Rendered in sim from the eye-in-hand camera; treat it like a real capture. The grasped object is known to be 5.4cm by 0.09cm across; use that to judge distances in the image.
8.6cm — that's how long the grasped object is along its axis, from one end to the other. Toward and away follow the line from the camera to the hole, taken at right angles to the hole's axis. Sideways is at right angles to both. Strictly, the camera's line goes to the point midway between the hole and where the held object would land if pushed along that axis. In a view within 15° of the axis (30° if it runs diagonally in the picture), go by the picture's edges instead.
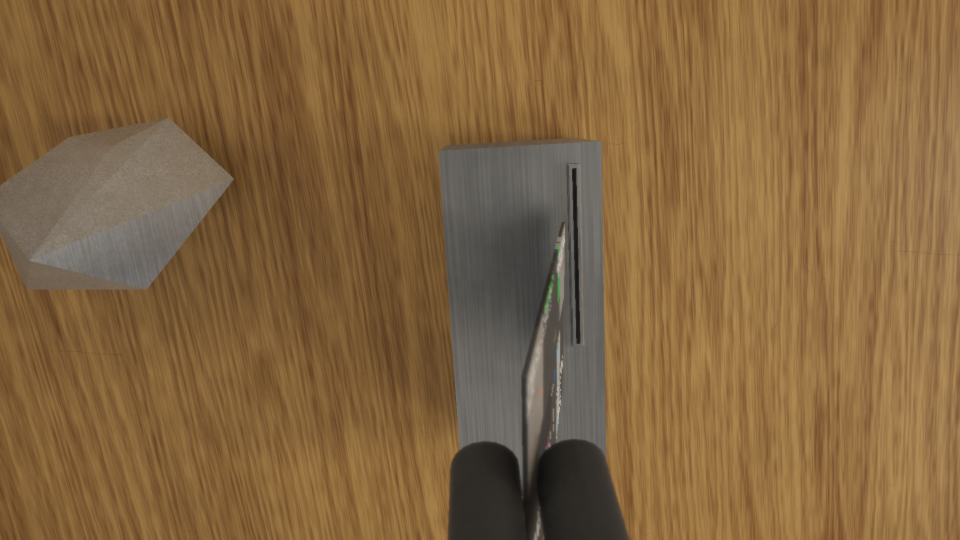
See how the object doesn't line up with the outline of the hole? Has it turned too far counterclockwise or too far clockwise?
clockwise
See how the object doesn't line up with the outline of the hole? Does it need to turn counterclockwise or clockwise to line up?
counterclockwise
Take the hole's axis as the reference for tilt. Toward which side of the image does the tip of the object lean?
Right
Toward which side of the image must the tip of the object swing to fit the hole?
Left
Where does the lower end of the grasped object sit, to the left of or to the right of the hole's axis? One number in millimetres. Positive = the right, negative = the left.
-11.5
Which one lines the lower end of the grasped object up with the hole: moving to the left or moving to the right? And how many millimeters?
Right, 11.5 mm
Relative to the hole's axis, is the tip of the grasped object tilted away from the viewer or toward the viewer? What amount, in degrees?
Toward, 0.6°
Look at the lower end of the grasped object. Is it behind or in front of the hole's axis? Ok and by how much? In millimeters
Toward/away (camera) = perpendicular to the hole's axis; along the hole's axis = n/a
Behind, 8.7 mm
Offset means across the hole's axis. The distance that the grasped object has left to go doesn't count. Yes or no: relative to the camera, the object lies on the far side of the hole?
Yes
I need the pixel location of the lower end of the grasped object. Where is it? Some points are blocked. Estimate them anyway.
[562, 311]
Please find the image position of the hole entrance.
[576, 258]
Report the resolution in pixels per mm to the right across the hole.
3.3
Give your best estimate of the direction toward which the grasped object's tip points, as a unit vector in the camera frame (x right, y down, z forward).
[0.19, -0.34, 0.92]
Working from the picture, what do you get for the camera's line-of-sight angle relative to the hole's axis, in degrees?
14.9°
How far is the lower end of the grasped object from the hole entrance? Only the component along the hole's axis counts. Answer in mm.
Can't tell exactly from nearly end-on: probably 0 to 17 mm. A look from the side would settle it.
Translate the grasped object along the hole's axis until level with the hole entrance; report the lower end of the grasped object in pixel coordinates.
[557, 301]
